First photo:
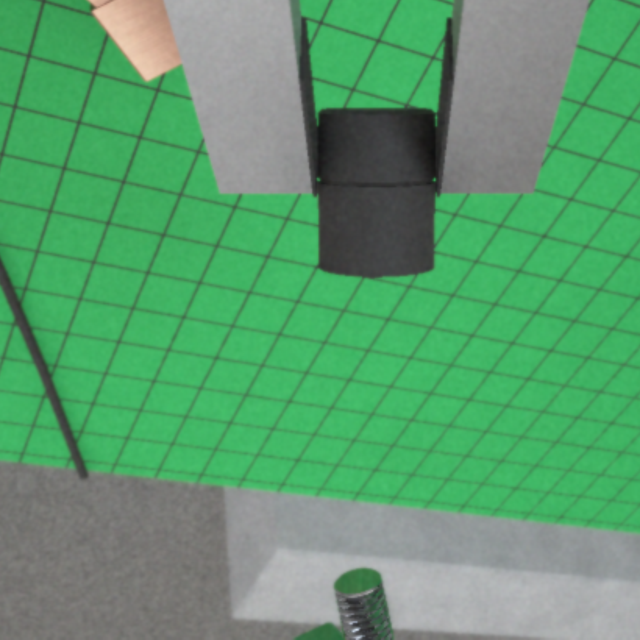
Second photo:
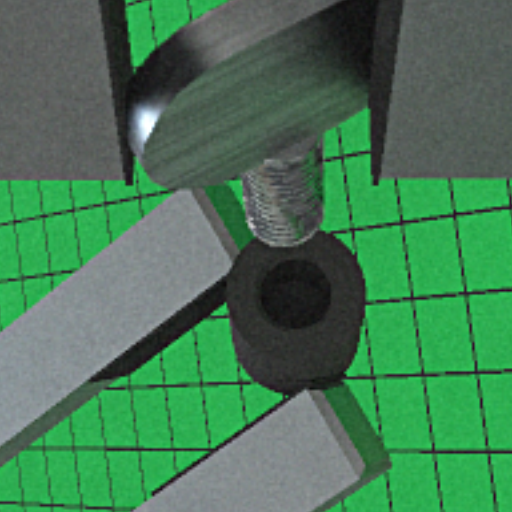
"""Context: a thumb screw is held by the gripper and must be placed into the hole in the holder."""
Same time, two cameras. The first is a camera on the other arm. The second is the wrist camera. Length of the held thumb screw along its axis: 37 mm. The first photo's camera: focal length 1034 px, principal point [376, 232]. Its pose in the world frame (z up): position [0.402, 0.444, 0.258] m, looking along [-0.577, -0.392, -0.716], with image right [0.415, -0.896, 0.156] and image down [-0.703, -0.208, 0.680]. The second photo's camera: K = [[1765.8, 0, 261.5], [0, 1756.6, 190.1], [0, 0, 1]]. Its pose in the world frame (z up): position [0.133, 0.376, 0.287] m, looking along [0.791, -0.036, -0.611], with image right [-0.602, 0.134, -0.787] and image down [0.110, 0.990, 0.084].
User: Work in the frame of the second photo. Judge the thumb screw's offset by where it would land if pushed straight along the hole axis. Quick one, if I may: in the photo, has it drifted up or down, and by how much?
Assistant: Down, 4.1 mm
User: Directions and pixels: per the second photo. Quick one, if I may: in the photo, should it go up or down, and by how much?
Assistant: Up, 4.1 mm
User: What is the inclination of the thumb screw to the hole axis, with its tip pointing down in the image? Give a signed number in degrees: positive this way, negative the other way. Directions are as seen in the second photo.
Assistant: 11
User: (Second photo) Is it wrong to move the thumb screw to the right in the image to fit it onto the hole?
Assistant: No
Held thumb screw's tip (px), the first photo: [357, 580]
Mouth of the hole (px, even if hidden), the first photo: [376, 266]
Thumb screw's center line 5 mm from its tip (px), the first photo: [363, 608]
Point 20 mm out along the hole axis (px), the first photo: [376, 393]
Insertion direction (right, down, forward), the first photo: [0.00, -0.99, -0.14]
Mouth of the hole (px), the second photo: [296, 292]
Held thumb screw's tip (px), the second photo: [284, 213]
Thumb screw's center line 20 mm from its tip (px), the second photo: [278, 109]
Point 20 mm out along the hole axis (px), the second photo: [296, 250]
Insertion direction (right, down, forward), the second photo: [0.02, 0.30, 0.96]
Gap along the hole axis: 49.3 mm
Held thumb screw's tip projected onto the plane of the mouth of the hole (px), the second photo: [286, 324]
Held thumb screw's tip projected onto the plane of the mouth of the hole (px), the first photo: [356, 270]
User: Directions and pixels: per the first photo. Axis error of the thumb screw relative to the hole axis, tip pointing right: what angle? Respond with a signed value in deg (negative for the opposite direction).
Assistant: -10
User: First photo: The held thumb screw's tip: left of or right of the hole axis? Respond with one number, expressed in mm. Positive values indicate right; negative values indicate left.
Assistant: -3.0
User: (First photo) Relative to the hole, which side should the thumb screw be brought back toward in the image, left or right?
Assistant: Right
